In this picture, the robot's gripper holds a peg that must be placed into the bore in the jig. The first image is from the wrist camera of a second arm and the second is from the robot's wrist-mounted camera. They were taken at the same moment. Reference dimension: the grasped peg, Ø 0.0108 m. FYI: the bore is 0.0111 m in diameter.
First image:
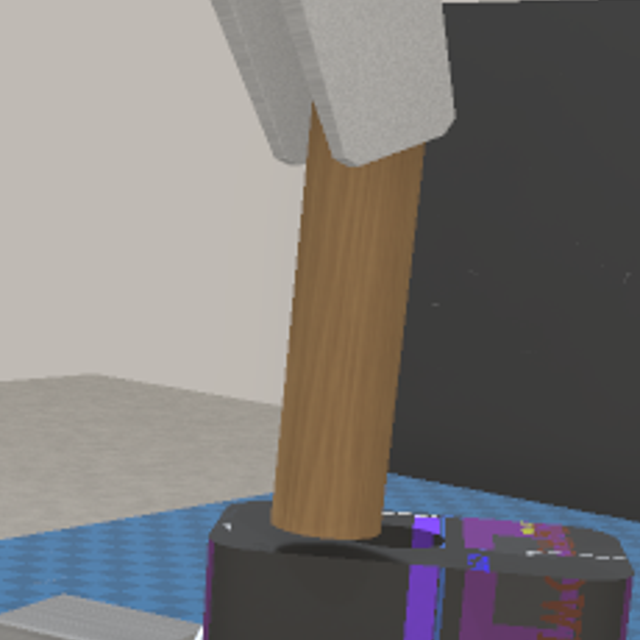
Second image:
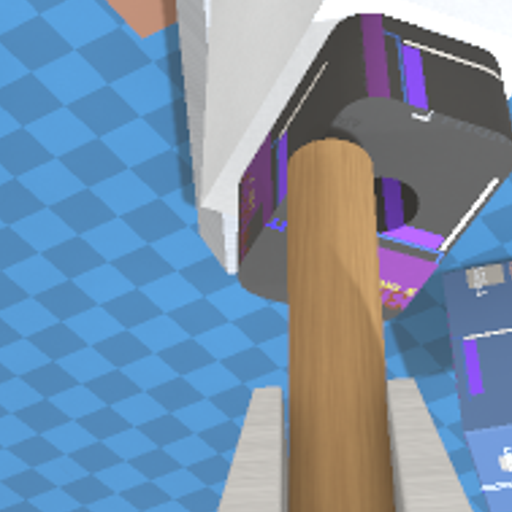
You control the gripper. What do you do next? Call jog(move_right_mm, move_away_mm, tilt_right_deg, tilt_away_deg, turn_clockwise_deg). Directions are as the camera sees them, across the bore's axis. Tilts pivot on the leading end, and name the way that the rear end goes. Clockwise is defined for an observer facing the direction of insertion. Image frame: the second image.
jog(5.8, 10.6, 1, -1, 0)
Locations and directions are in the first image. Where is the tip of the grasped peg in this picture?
(325, 526)
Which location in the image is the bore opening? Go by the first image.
(392, 536)
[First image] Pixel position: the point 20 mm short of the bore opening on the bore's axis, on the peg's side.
(408, 344)
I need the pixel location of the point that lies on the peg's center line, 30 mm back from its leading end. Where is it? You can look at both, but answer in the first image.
(358, 218)
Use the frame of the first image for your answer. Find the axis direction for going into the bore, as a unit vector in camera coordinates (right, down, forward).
[-0.05, 0.97, 0.22]
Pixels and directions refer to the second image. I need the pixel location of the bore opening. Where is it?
(377, 205)
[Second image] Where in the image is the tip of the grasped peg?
(330, 168)
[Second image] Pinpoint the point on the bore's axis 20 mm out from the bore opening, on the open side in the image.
(389, 329)
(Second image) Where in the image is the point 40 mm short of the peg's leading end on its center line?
(339, 456)
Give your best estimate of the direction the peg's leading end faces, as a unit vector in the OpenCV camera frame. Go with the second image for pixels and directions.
[-0.01, -0.62, 0.78]
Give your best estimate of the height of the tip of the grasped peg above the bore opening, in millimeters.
2.6 mm
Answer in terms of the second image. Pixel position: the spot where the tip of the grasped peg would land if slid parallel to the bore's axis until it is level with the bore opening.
(329, 153)
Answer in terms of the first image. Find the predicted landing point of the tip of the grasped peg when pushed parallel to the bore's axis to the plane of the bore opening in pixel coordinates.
(323, 552)
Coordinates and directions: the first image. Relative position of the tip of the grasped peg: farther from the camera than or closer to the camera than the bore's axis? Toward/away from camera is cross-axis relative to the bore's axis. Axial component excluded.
closer
